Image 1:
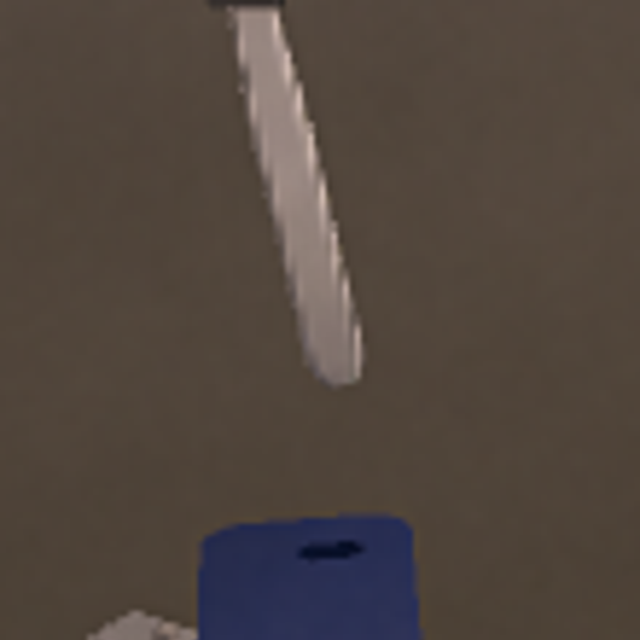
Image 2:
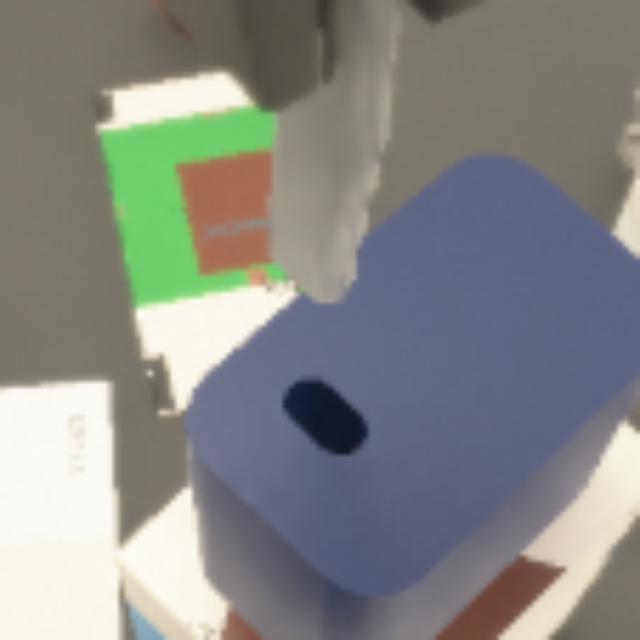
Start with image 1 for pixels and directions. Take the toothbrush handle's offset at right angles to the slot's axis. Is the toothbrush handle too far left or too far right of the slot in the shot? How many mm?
Right, 4 mm
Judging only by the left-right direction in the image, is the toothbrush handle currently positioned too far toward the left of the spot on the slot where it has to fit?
No
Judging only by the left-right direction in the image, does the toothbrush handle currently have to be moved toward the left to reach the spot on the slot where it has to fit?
Yes
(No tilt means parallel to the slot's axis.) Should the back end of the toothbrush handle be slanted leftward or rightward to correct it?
It should be slanted rightward.
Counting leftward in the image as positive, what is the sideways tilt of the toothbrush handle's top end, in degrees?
8.4°
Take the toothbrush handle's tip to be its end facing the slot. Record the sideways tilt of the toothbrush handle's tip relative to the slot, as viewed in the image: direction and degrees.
Right, 8.4°
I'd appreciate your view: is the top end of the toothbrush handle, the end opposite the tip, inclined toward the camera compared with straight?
No
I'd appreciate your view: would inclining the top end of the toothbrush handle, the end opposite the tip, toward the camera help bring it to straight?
Yes
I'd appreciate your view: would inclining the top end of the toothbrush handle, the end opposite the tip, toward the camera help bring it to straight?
Yes
